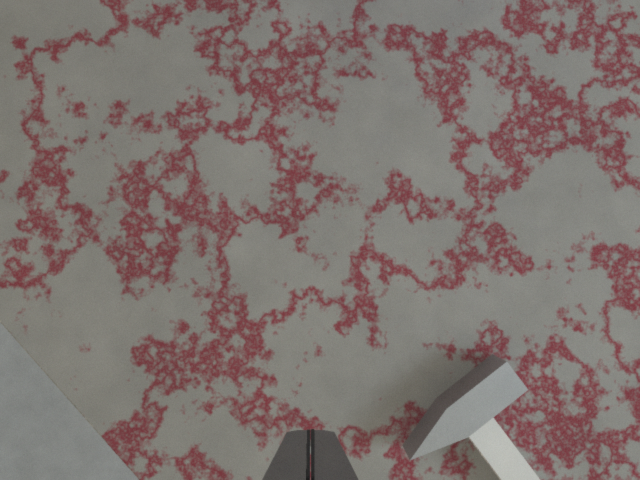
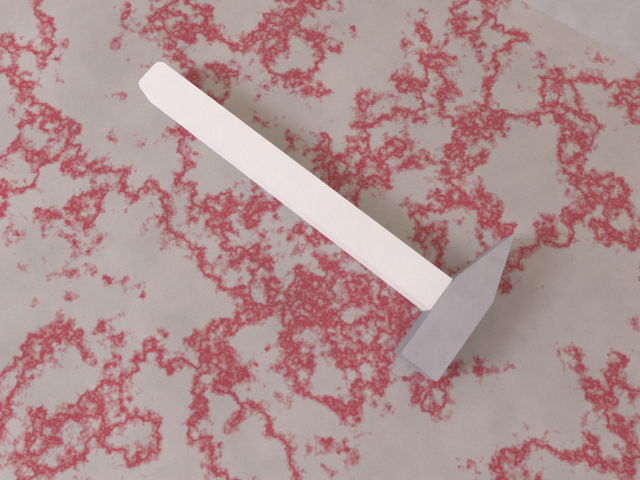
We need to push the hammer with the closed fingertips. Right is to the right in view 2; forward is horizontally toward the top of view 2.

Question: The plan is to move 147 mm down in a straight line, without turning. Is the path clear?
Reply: Yes.
